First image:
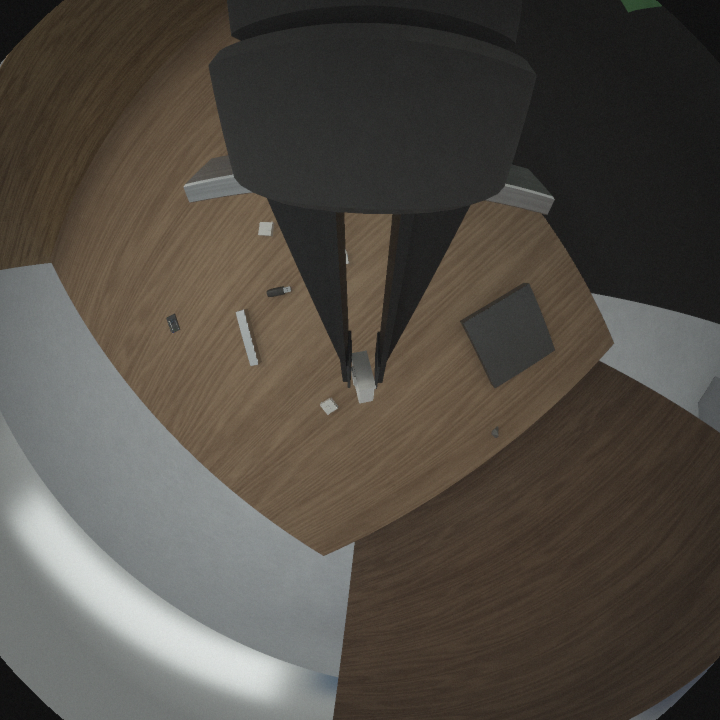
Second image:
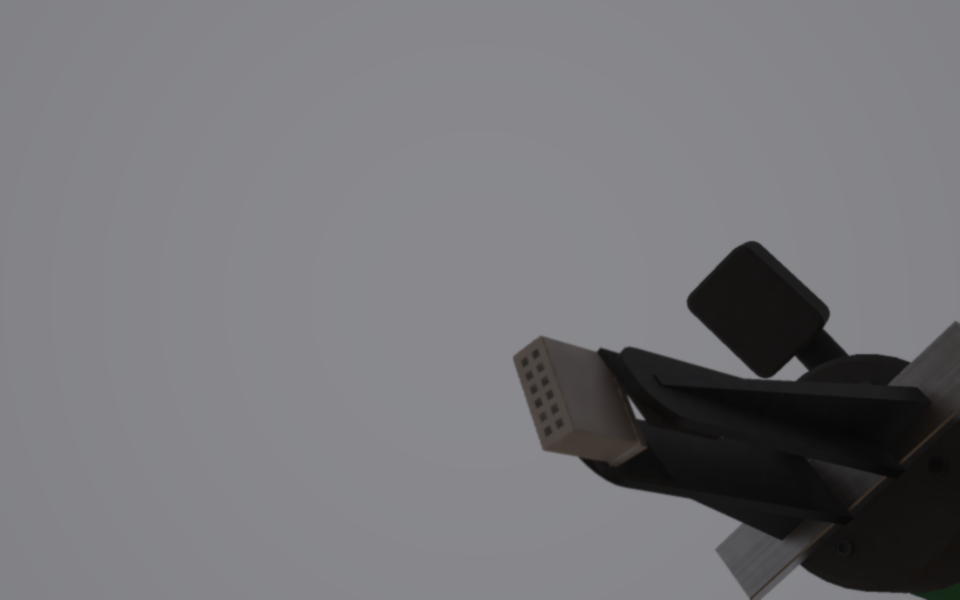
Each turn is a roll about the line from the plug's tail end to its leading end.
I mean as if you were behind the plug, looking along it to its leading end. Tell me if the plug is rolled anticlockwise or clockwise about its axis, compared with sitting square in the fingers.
Anticlockwise
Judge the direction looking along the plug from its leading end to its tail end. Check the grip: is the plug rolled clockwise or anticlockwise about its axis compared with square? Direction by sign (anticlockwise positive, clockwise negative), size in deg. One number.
-14
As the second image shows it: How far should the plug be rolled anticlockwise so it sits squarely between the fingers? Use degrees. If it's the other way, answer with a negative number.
14
